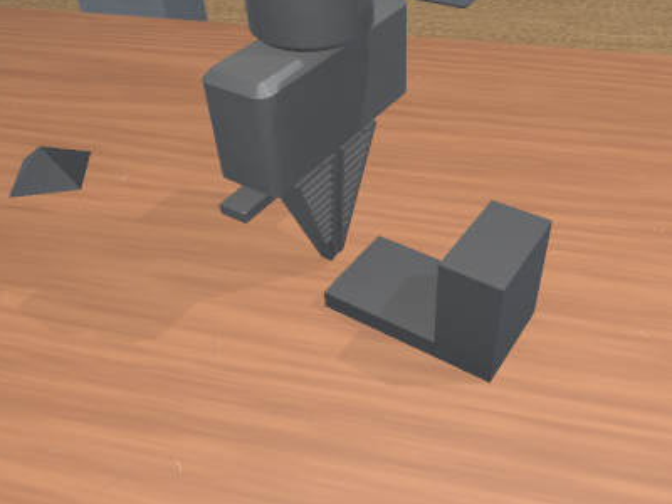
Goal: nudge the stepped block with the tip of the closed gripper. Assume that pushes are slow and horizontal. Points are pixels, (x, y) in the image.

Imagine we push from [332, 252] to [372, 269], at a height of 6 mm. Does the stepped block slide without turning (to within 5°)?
Yes
